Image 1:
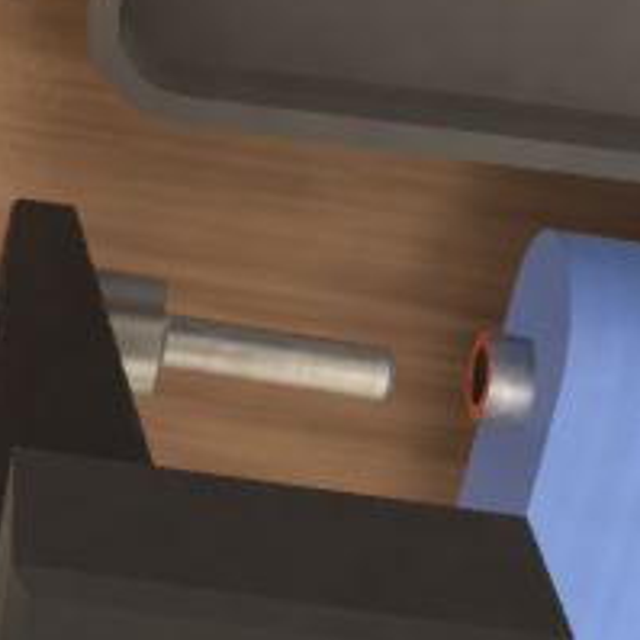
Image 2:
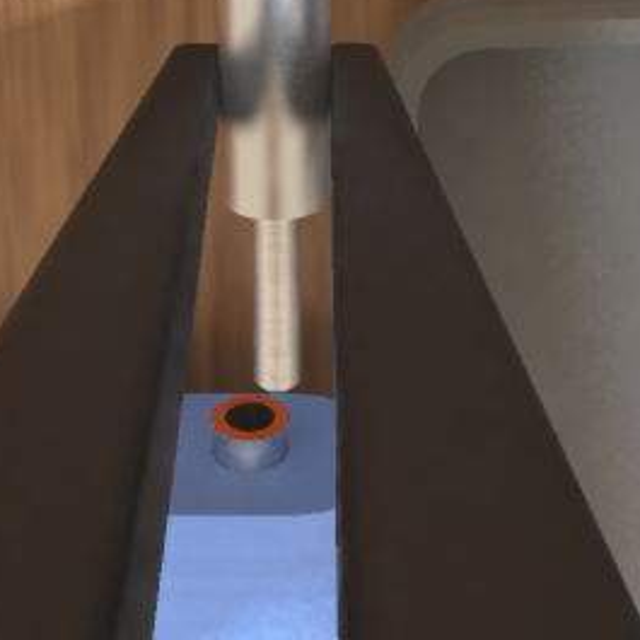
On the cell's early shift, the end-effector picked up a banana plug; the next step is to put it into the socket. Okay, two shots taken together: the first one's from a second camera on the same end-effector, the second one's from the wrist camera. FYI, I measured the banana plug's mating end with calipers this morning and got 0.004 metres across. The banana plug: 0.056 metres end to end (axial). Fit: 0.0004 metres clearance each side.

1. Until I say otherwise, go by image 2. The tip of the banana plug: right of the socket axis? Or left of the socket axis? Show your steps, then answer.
Tip at [277, 383], socket at [250, 417]
Gap along the axis ≈ 8.6 mm
Pushed straight in, it lands at [278, 468]
Its miss has a component of 27.9 px right
Scale that way ≈ 11.02 px/mm
Offset = 27.9 / 11.02 = 2.5 mm
Answer: Right
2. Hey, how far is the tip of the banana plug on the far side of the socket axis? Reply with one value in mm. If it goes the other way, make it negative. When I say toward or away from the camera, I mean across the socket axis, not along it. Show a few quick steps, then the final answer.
Image 2: tip at [277, 383], socket at [250, 417]
Image 1: tip at [391, 375], socket at [479, 375]
Let g be the gap along the axis, d the offset away from image 2's camera, and s the offset to the right in image 2
s ≈ 2.5 mm
In image 2 it looks 2.7 mm out along the axis: 0.83 g + 0.56 d - 0.01 s = 2.7
In image 1 it looks 6.4 mm out along the axis: 0.97 g + 0.22 d - 0.1 s = 6.4
Solving: g = 8.7 mm, d = -8.0 mm
Answer: -8.0
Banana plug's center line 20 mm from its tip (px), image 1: [130, 333]
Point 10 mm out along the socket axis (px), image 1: [355, 356]
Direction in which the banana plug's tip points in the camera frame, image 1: [0.99, 0.15, -0.02]
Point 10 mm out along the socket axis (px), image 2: [248, 322]
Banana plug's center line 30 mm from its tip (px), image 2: [274, 60]
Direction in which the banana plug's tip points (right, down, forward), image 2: [0.00, 0.96, 0.29]
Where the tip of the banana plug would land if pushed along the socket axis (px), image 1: [504, 393]
